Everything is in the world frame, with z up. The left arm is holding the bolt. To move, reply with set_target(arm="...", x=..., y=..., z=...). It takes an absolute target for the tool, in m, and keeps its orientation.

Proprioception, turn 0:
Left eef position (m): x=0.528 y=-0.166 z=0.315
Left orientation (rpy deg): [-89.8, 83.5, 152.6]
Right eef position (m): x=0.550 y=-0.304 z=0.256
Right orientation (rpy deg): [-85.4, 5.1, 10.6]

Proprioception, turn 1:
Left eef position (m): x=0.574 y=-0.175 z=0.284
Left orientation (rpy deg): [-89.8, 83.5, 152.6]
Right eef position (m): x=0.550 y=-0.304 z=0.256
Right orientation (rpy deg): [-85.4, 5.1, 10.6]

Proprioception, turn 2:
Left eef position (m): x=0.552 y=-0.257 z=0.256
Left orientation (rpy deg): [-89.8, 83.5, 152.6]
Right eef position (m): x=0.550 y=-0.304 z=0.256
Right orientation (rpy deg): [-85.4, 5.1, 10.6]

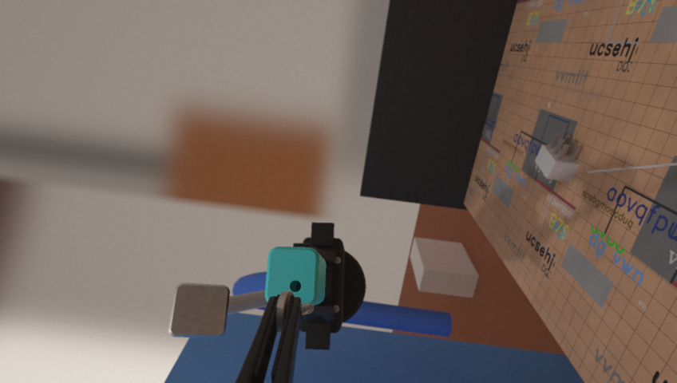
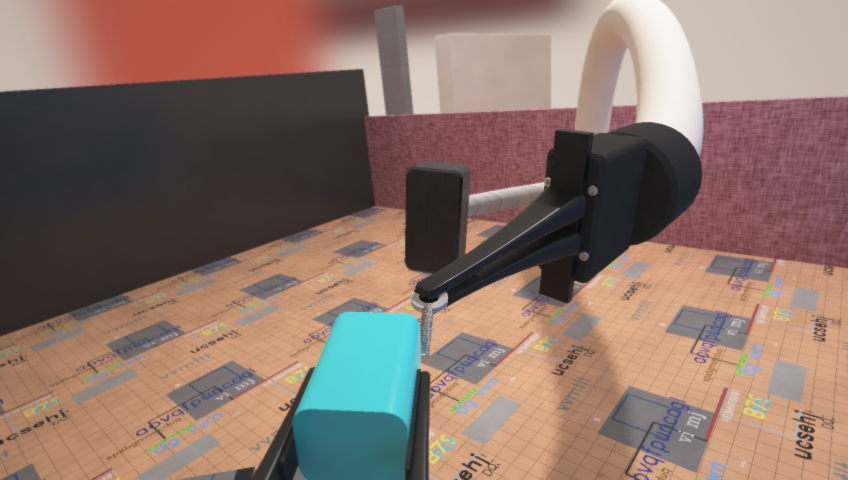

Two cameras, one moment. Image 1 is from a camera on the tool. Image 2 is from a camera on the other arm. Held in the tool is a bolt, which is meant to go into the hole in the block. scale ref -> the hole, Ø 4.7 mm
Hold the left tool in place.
set_target(arm="left", x=0.552, y=-0.257, z=0.256)
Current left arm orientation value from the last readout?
[-89.8, 83.5, 152.6]
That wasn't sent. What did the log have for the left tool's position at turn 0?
x=0.528 y=-0.166 z=0.315
